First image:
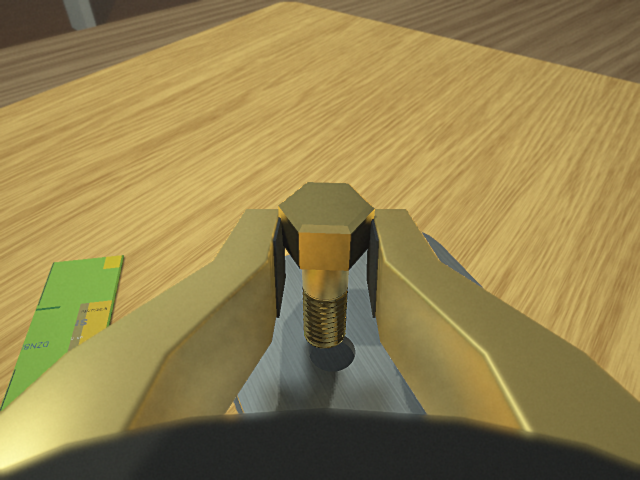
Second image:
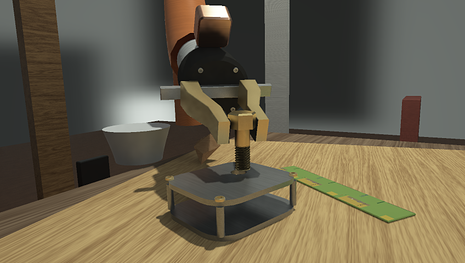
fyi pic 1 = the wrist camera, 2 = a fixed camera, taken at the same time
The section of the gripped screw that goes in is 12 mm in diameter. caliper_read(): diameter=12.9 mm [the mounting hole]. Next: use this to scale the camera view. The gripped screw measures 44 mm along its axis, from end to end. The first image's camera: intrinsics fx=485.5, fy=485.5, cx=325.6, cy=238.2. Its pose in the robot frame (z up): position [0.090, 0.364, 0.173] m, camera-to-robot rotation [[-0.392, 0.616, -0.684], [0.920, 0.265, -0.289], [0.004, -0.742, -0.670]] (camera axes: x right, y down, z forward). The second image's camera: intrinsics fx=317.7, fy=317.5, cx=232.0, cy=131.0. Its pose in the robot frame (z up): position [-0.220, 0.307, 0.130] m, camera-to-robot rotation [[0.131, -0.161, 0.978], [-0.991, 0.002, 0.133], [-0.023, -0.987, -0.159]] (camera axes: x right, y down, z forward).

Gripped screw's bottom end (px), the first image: [324, 332]
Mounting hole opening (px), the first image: [332, 351]
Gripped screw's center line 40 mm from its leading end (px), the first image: [326, 217]
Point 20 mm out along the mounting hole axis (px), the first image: [333, 304]
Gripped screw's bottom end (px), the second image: [242, 168]
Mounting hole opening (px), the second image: [238, 172]
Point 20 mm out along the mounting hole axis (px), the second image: [238, 146]
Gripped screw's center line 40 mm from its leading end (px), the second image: [242, 117]
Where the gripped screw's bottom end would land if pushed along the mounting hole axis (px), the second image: [242, 173]
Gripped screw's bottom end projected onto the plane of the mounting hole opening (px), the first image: [324, 340]

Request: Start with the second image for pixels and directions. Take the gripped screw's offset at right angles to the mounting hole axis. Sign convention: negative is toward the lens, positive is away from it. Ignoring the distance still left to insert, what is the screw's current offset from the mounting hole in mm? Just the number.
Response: -3.1

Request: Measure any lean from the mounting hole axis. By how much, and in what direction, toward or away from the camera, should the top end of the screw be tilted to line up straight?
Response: 3° away from the camera

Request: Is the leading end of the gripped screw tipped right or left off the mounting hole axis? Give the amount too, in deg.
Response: 0°

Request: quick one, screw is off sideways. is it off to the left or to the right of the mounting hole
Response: to the right
